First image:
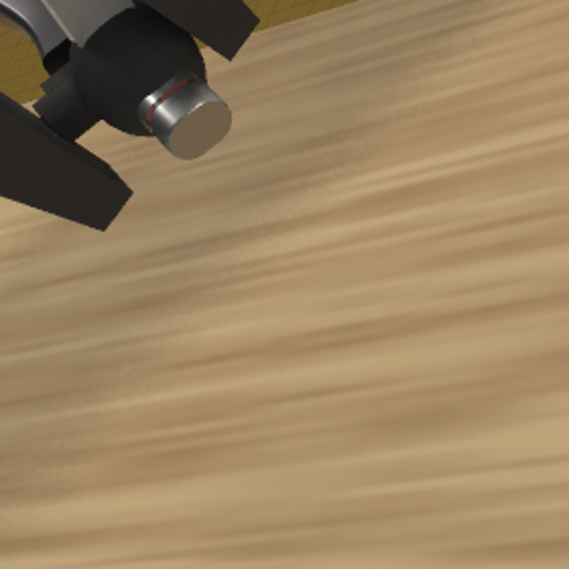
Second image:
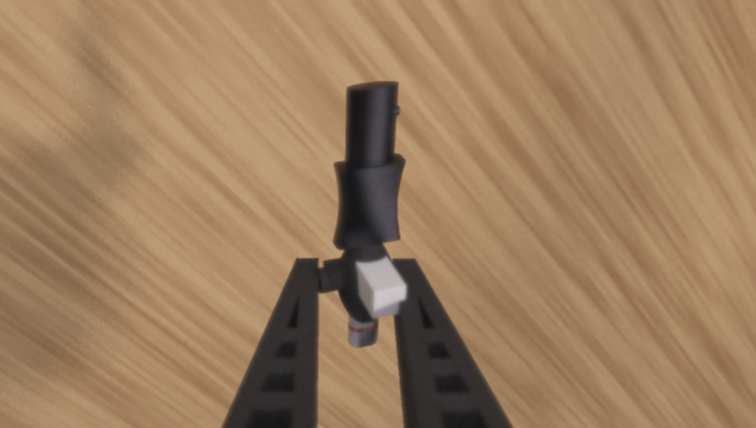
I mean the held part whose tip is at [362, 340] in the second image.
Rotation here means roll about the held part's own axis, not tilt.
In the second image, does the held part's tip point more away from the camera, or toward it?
Away
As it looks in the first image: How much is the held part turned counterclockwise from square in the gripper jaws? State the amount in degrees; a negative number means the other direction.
-17.6
